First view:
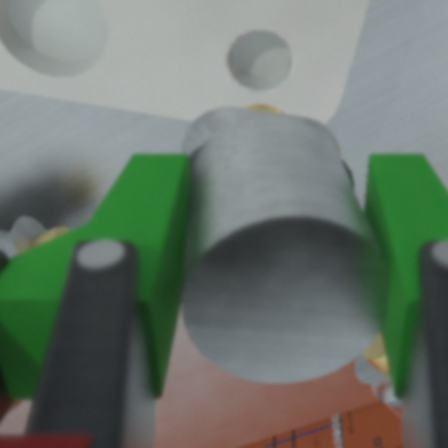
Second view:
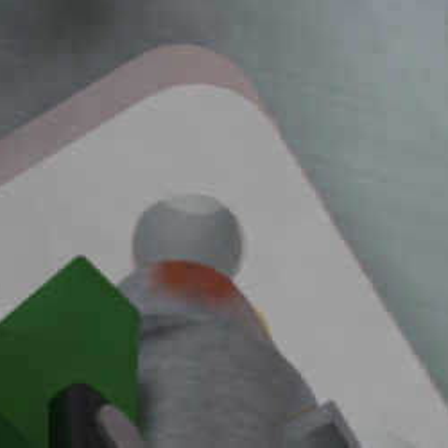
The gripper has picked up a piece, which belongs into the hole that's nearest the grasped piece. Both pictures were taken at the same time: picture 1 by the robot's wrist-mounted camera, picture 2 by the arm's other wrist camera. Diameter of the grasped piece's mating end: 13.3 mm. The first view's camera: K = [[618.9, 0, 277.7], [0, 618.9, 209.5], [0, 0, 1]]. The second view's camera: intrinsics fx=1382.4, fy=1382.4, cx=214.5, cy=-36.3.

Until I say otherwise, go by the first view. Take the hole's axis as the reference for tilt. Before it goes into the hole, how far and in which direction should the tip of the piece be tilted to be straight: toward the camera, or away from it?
8° toward the camera

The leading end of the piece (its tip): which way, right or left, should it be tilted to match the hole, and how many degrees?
Right, 5°

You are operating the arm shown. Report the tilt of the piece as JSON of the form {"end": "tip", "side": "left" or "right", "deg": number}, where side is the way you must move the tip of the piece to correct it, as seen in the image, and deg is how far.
{"end": "tip", "side": "right", "deg": 5}
